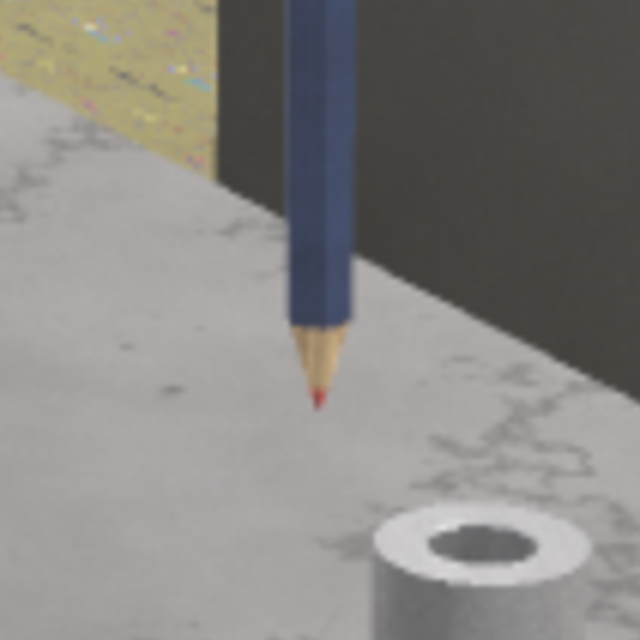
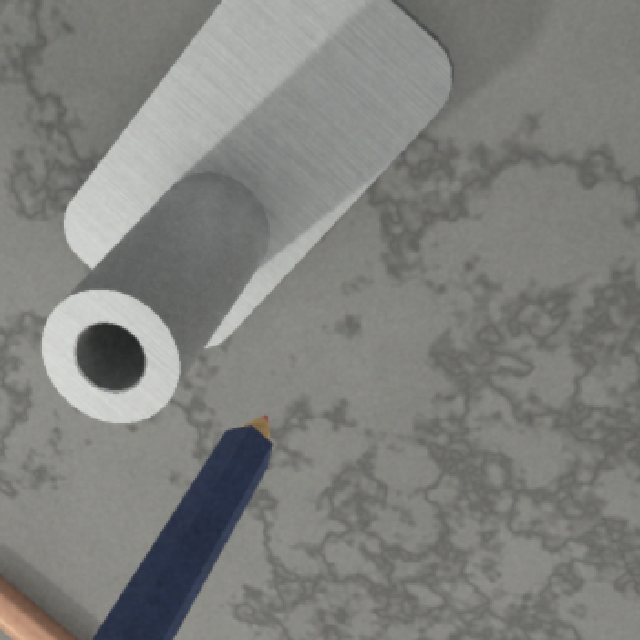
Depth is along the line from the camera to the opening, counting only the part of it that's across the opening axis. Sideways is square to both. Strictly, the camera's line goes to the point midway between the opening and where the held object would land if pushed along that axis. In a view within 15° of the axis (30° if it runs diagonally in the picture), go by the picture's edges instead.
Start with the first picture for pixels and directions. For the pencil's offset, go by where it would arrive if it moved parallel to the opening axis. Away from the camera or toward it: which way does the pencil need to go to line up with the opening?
toward
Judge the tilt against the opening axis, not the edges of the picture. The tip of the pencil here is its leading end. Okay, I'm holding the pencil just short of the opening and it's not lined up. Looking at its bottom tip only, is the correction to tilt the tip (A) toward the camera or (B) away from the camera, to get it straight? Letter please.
A
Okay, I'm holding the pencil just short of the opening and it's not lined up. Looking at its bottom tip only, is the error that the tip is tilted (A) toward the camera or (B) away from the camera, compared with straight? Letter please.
B
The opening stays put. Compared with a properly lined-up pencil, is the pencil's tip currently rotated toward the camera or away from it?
The tip is rotated 2° away from the camera.
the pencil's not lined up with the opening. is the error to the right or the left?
to the left
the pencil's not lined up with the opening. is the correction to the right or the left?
to the right
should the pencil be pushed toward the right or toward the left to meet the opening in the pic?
toward the right
